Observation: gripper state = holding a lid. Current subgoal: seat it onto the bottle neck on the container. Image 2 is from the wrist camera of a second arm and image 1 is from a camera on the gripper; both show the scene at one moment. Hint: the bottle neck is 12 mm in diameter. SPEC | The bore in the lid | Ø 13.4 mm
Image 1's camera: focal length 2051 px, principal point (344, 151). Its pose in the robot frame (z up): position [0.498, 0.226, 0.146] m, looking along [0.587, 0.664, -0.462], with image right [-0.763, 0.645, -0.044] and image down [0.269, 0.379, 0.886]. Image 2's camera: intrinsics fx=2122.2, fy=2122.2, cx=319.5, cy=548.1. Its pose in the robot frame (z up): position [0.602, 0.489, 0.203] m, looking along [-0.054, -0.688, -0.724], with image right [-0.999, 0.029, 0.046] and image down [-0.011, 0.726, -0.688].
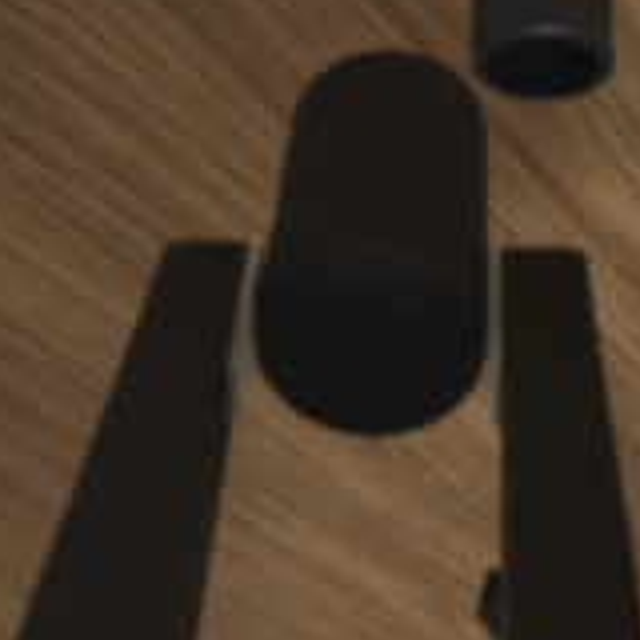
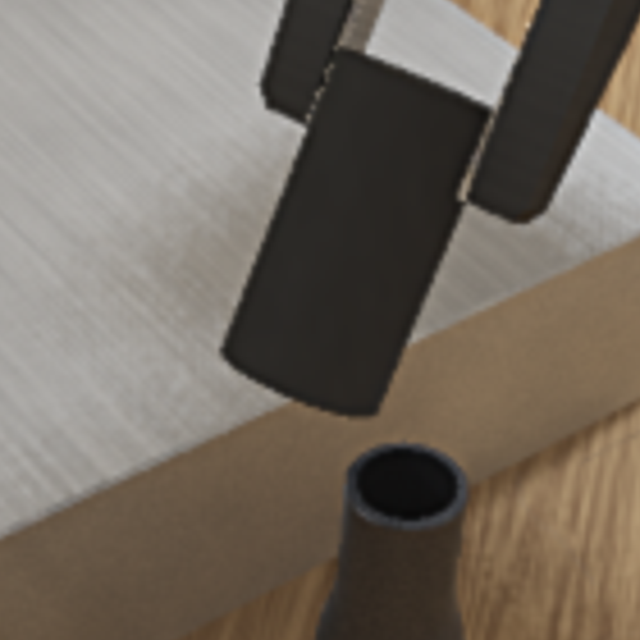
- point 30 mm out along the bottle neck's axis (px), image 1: (542, 411)
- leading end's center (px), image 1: (388, 137)
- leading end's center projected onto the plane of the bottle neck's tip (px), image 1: (390, 70)
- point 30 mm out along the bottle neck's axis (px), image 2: (433, 232)
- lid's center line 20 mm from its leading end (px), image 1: (377, 263)
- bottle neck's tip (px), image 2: (406, 483)
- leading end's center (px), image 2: (298, 383)
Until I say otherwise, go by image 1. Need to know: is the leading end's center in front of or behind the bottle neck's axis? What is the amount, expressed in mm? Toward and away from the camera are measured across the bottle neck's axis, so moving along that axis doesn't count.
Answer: 0.9 mm behind
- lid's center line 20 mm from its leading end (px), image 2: (378, 186)
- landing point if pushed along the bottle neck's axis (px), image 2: (295, 432)
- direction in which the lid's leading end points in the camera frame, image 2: [-0.37, 0.89, 0.27]
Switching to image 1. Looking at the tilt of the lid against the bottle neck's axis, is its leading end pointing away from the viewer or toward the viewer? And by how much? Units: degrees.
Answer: 35° away
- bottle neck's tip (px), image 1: (542, 67)
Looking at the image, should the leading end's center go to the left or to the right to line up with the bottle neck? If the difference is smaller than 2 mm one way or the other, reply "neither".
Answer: right
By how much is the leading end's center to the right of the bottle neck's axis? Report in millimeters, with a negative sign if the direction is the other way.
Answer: -12.5
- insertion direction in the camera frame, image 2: [-0.05, 0.69, 0.72]
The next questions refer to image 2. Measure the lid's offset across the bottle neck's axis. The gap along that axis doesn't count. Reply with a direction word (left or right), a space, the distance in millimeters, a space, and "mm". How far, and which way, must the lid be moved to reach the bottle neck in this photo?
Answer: right 11.0 mm
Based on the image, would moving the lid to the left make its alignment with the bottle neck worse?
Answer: Yes
